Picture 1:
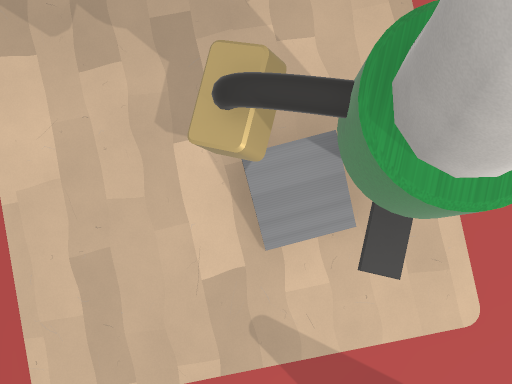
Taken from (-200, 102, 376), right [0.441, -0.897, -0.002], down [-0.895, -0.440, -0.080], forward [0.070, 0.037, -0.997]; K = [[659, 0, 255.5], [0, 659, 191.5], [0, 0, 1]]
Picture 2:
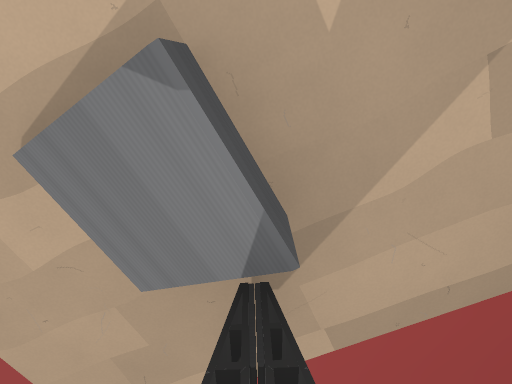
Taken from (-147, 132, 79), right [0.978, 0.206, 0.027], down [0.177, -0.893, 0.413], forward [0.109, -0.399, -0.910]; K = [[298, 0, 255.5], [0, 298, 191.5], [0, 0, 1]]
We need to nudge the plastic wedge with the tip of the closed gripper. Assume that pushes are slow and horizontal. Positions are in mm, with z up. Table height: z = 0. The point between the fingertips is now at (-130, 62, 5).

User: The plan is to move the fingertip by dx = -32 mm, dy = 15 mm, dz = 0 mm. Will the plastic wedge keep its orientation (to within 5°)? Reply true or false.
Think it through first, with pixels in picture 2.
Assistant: The push goes from (254, 300) to (159, 247).
In picture 2, it goes mostly left.
The center of mass is at (175, 186). Projected to the push's height, it's at (178, 181).
The push's line passes below the center of mass.
Pushing left, below the center of mass, turns it clockwise.
Answer: false
